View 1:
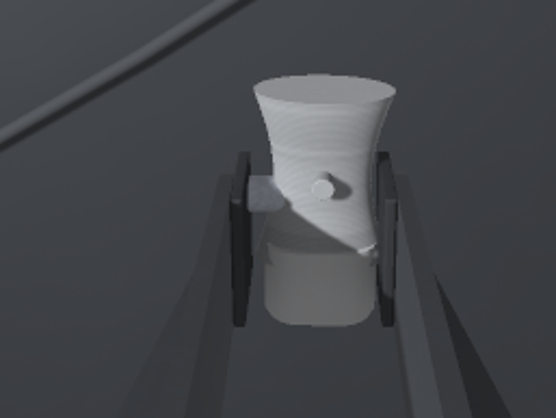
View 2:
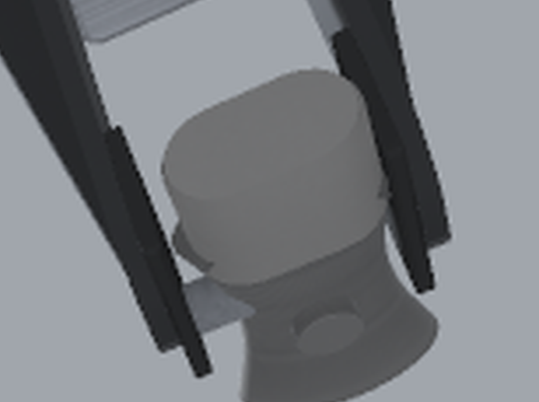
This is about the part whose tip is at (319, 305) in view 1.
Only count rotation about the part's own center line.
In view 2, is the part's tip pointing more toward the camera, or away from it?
Toward

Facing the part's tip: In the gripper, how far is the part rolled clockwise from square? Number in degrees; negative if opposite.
0.0

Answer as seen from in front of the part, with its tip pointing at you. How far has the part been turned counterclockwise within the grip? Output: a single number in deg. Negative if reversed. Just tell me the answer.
0.0
